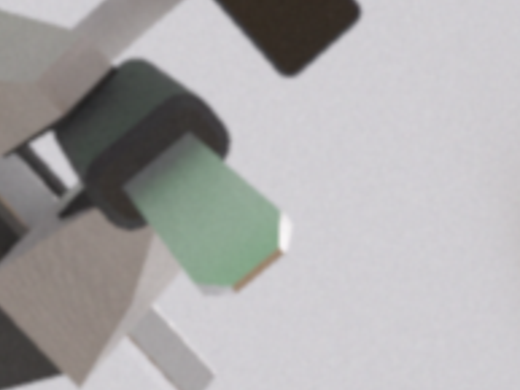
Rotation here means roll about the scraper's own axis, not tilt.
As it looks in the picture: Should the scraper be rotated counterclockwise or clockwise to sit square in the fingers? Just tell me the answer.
counterclockwise
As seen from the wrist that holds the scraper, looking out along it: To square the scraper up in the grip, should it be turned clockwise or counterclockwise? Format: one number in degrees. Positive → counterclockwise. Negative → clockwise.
-2
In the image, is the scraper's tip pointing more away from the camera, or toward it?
toward
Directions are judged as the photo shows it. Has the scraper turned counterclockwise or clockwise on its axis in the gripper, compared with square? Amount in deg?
clockwise, 2°
